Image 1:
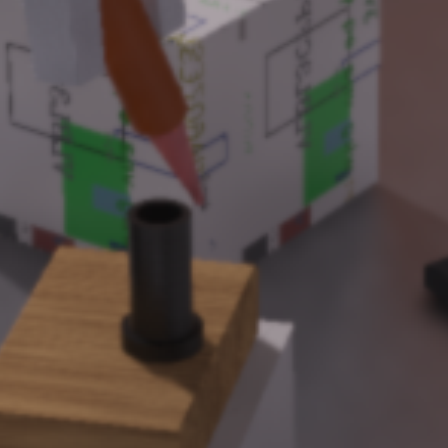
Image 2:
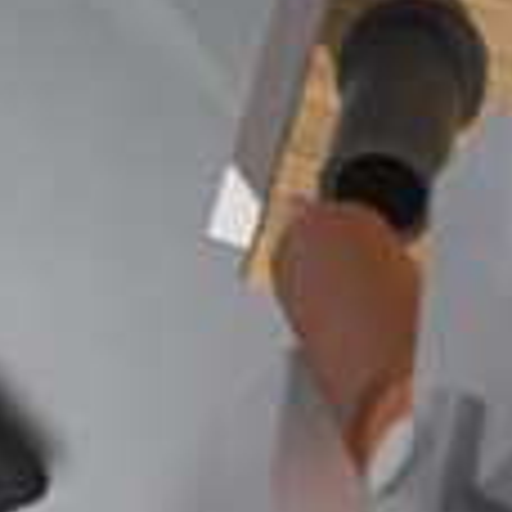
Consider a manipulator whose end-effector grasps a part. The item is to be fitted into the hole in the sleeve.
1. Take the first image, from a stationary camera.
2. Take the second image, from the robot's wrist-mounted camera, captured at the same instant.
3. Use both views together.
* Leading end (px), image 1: (199, 202)
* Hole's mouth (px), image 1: (159, 213)
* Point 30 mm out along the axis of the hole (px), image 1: (155, 67)
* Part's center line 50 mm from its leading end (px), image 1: (113, 14)
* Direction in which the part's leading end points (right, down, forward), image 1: [0.28, 0.65, 0.70]
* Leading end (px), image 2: (295, 199)
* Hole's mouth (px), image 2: (379, 194)
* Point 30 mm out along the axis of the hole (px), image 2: (329, 377)
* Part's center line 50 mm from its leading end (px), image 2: (394, 364)
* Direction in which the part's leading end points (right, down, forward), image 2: [-0.20, -0.26, 0.94]
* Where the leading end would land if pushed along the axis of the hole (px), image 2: (299, 189)
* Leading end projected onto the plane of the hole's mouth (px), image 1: (200, 211)

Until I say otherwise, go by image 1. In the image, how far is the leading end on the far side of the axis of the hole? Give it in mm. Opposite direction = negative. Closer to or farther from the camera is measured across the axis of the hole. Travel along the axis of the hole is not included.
0.3

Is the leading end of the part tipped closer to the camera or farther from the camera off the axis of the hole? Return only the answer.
Farther

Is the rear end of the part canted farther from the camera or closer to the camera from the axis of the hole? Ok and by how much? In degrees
Closer, 18.2 deg
